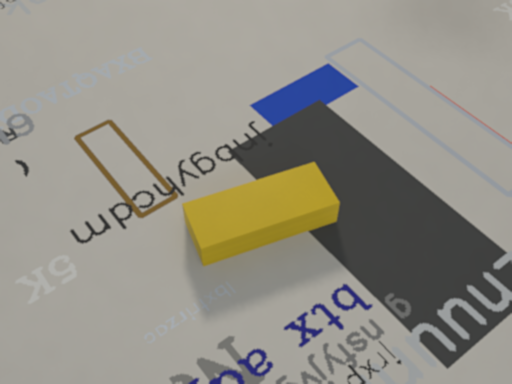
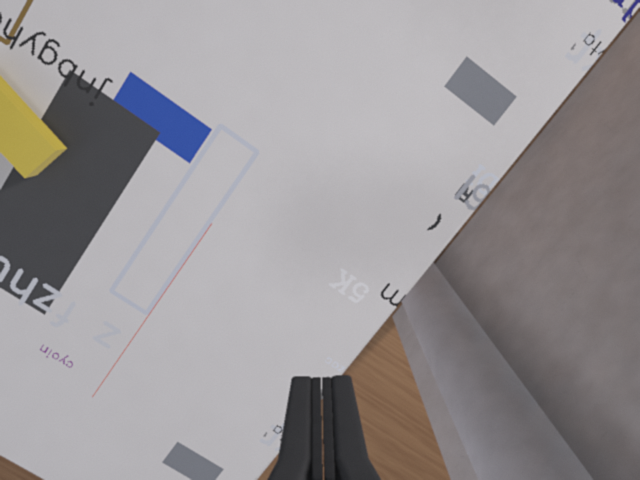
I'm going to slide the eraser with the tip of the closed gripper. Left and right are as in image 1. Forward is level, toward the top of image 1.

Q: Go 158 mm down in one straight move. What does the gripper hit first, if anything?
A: The table
